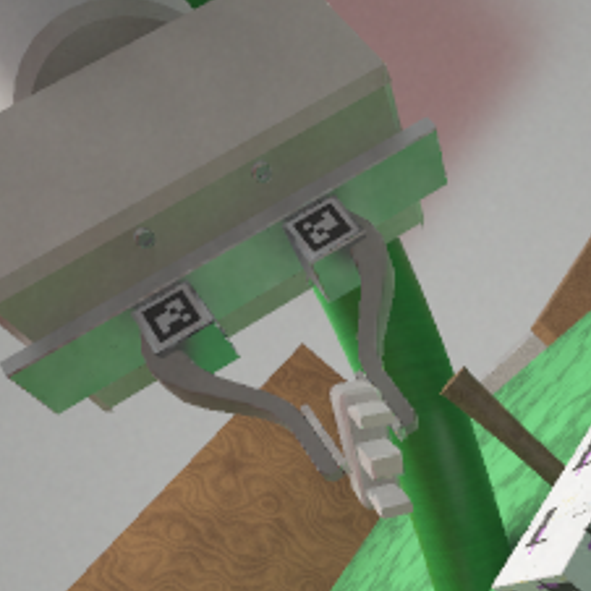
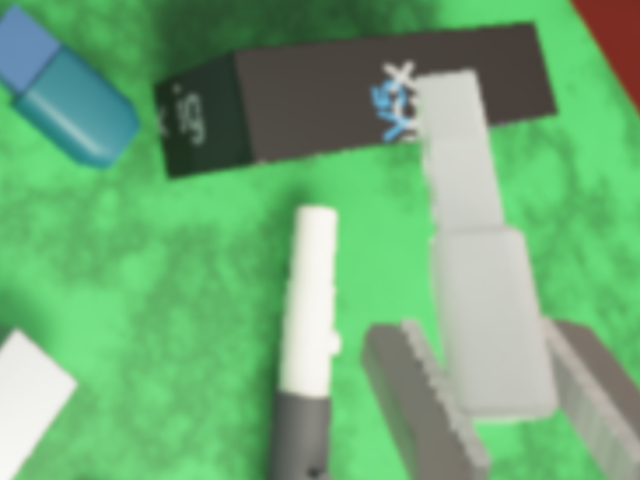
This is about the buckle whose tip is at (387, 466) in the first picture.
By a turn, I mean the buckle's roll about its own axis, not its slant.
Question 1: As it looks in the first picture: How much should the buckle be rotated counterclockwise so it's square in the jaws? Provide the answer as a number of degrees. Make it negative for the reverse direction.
+21
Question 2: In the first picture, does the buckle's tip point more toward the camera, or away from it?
Toward
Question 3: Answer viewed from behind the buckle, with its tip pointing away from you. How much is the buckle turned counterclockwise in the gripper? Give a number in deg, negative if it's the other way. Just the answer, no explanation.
+21
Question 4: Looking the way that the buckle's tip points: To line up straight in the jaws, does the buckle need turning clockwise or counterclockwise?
Clockwise
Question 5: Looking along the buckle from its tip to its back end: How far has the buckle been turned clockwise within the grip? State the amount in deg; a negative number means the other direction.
+21
